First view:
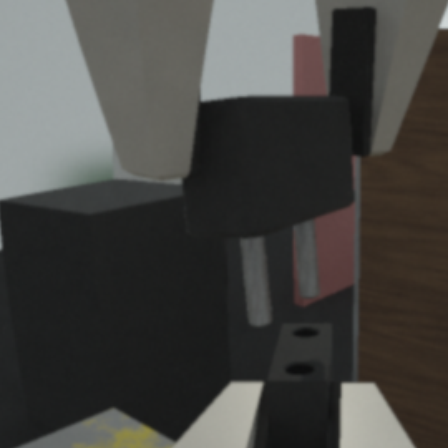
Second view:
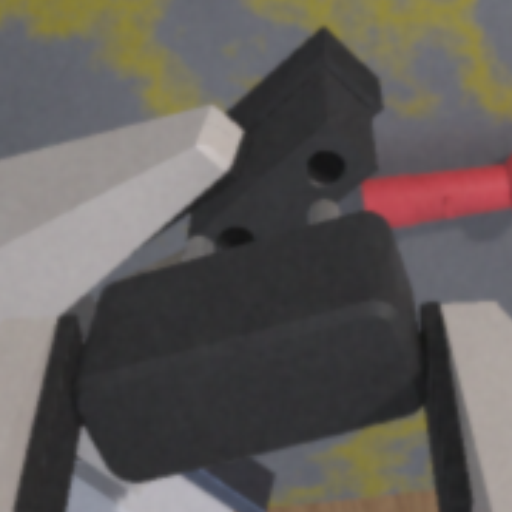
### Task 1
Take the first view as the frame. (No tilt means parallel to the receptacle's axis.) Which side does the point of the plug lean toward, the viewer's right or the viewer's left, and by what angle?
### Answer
The viewer's right, 3°
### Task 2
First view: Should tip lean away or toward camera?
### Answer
away
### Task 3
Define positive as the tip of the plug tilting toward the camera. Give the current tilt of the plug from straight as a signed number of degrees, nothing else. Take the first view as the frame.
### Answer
3
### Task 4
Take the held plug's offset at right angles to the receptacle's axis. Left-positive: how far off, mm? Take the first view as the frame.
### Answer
3 mm
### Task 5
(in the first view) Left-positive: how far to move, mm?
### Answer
-3 mm
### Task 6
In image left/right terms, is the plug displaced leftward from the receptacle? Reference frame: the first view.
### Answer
Yes
